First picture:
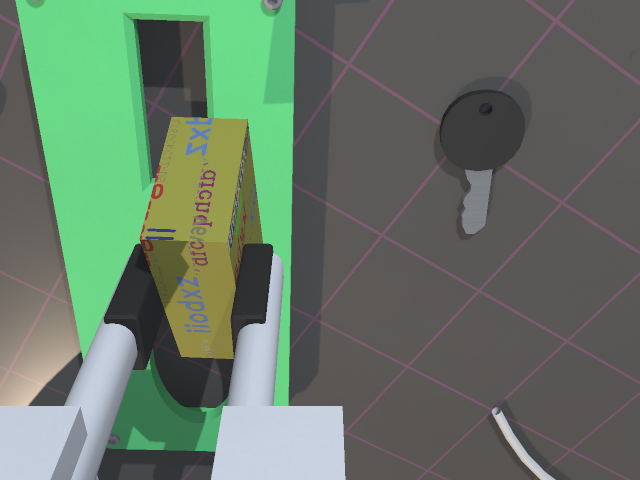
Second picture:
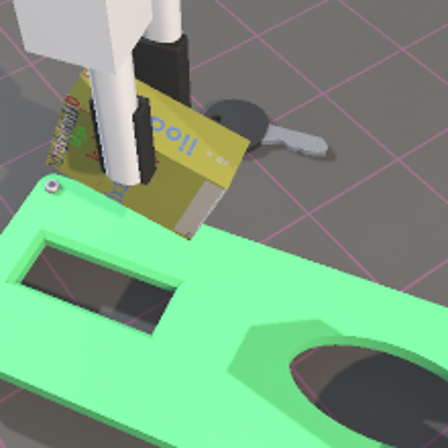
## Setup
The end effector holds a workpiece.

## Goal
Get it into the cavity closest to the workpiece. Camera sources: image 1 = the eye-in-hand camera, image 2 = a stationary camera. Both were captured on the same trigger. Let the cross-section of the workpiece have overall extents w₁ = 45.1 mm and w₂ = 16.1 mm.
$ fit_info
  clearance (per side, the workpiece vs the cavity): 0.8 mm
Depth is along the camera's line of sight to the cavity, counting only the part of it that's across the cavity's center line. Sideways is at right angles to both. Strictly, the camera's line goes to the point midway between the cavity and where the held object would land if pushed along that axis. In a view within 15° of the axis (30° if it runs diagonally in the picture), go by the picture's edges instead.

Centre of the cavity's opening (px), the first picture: [173, 110]
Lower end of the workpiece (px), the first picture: [222, 189]
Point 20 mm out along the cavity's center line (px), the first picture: [158, 139]
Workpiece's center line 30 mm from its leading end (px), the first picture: [203, 297]
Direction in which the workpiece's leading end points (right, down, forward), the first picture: [0.05, -0.79, 0.61]
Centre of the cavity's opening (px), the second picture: [94, 281]
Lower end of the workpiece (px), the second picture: [130, 180]
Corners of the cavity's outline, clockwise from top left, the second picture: [42, 234], [177, 284], [151, 332], [13, 278]
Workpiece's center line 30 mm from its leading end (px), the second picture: [157, 126]
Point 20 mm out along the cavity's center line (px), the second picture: [86, 243]
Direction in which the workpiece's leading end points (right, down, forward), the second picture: [-0.27, 0.43, 0.86]
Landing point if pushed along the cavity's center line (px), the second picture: [139, 246]
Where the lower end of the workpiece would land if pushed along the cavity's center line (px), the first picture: [236, 135]
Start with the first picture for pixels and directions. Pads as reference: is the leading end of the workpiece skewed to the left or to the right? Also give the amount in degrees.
Right, 3°
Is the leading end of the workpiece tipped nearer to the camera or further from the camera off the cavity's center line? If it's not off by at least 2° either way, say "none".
Nearer
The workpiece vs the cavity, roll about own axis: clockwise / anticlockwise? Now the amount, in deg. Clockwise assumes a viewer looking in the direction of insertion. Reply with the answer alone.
Anticlockwise, 2°
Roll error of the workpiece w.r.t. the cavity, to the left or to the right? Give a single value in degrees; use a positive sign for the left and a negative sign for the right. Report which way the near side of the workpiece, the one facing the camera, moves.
2
